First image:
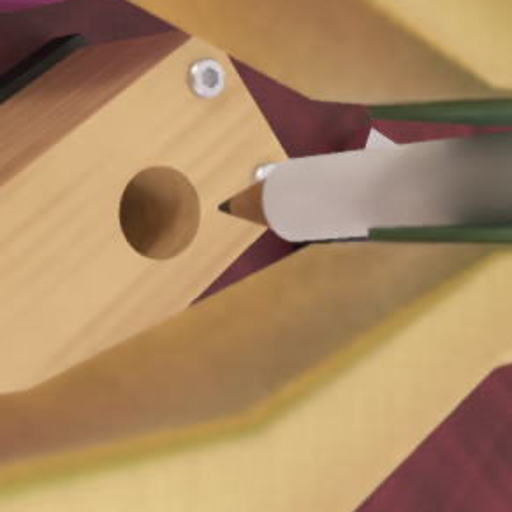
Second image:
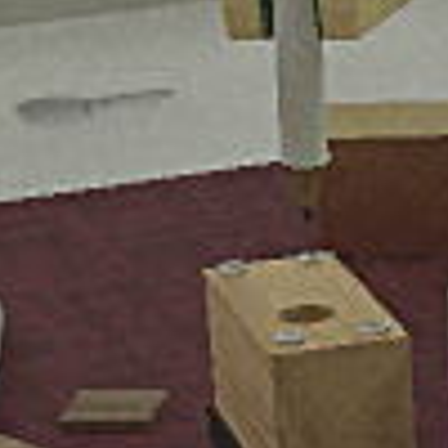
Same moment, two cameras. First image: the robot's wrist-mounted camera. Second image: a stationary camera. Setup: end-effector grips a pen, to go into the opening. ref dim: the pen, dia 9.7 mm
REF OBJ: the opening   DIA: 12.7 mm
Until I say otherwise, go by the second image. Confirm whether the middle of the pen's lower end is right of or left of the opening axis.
Right
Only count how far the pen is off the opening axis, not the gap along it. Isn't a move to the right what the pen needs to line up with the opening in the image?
No
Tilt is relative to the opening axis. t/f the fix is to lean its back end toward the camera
false
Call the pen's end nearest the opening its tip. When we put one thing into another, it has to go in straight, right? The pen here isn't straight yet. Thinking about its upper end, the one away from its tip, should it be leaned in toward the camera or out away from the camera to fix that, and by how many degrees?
Out away from the camera, 3 degrees.
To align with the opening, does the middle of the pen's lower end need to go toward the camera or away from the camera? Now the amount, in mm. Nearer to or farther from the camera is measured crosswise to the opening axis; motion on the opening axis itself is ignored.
Toward, 4 mm
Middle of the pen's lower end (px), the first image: x=221, y=207
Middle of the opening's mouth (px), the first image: x=160, y=212
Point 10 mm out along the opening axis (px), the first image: x=207, y=210
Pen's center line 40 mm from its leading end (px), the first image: x=469, y=181
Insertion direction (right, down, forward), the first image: [-0.79, 0.07, 0.62]
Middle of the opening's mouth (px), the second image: x=305, y=314
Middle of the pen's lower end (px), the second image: x=307, y=221
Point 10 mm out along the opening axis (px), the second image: x=301, y=268
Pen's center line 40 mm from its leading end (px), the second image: x=298, y=31
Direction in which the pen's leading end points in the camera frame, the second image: [-0.01, 0.90, 0.43]
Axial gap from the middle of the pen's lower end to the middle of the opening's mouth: 19 mm
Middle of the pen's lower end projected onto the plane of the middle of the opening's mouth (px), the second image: x=314, y=308
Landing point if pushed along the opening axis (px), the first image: x=131, y=212
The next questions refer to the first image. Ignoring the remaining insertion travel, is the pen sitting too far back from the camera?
No.
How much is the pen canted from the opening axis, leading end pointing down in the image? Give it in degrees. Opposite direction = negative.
2
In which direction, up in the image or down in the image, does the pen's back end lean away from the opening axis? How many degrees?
Up, 2°
